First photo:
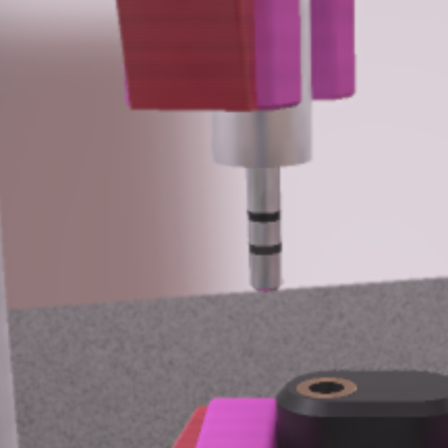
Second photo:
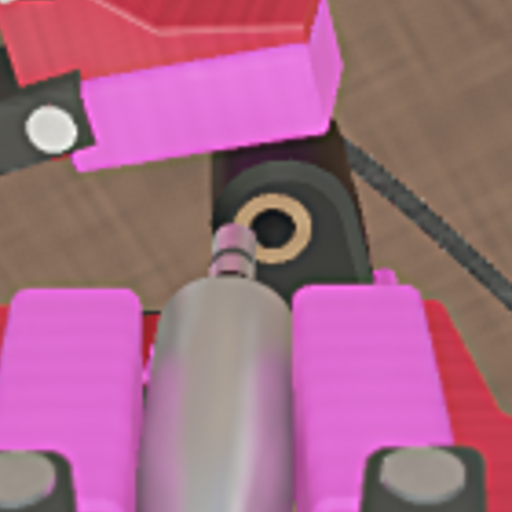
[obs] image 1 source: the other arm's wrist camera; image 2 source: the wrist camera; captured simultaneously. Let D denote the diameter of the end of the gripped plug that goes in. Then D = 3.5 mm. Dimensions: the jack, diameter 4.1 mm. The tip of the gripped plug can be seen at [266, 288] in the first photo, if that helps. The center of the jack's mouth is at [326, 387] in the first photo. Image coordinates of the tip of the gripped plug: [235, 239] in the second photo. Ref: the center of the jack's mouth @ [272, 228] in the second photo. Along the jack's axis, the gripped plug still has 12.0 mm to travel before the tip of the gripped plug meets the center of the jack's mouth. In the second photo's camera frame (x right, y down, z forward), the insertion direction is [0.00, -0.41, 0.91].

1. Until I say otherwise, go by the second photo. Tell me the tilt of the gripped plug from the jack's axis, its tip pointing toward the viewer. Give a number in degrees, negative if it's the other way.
1
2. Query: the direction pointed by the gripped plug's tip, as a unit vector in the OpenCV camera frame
[0.06, -0.43, 0.90]
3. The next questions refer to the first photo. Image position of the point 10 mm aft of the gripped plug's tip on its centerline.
[263, 197]
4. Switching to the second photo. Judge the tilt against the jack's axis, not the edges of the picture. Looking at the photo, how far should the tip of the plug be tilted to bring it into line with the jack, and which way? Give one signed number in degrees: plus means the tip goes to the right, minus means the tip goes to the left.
-4°
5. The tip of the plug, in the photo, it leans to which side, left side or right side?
right
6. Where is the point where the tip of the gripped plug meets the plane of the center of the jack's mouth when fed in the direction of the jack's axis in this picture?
[233, 172]
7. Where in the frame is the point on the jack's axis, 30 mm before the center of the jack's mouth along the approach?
[287, 427]
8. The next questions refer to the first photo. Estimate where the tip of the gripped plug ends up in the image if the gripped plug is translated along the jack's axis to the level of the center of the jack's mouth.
[269, 394]
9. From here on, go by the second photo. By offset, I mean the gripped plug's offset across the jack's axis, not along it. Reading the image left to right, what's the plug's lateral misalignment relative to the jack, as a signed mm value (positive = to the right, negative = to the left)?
-3 mm
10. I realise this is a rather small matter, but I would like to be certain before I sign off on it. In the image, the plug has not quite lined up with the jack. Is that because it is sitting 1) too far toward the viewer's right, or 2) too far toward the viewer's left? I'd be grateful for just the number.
2
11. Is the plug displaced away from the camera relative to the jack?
No
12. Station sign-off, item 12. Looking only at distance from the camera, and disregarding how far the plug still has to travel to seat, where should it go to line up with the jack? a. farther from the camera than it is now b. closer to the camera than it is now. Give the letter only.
a
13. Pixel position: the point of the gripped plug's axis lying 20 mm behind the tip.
[222, 383]
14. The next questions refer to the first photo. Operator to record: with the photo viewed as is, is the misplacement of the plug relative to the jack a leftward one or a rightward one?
Leftward
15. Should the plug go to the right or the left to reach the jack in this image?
The right
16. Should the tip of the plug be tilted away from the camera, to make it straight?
No
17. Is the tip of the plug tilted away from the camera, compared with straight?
Yes
